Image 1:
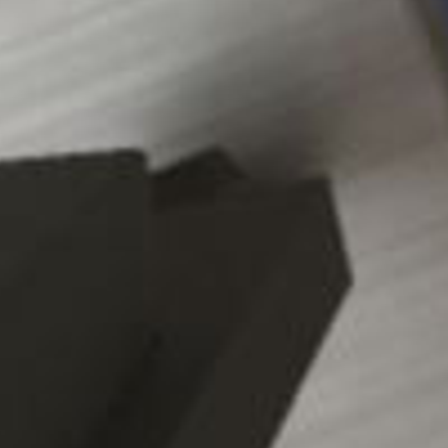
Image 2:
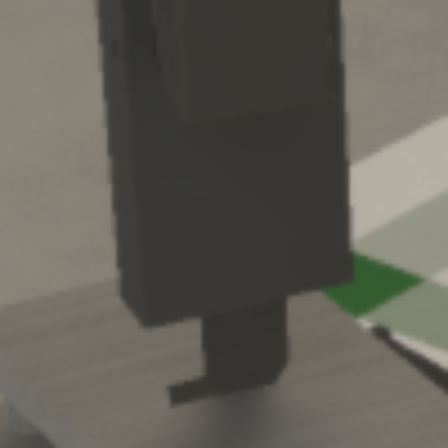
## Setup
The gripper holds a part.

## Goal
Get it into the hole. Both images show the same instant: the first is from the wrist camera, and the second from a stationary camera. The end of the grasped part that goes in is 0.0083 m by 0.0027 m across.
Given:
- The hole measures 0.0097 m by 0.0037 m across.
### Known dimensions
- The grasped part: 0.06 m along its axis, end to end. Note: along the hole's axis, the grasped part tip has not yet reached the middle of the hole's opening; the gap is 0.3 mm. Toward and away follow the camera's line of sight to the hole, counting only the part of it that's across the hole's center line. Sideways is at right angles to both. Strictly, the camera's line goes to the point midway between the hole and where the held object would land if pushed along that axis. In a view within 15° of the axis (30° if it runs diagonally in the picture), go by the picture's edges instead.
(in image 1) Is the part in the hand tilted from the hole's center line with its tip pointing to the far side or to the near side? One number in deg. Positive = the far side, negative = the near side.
-2

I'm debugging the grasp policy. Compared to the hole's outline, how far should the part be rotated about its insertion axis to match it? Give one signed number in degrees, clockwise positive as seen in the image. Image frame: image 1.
-8°

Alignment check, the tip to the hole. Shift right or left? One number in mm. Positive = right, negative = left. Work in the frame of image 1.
-3.1

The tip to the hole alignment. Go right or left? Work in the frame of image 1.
left

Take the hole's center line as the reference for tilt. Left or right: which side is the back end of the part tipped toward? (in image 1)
Left

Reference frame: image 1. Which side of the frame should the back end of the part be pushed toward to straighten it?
Right

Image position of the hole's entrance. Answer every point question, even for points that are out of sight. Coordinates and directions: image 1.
(181, 189)

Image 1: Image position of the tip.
(225, 205)

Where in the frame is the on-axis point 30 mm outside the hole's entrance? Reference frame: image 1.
(60, 384)

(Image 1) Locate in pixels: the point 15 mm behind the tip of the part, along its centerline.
(163, 297)

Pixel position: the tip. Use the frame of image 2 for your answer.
(243, 386)

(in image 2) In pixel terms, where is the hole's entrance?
(209, 386)

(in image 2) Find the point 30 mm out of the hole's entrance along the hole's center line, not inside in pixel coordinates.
(206, 87)

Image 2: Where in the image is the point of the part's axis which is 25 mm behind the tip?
(227, 141)

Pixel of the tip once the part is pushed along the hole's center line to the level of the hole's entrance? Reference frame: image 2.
(243, 388)

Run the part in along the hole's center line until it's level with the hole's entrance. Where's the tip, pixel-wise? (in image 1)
(226, 204)
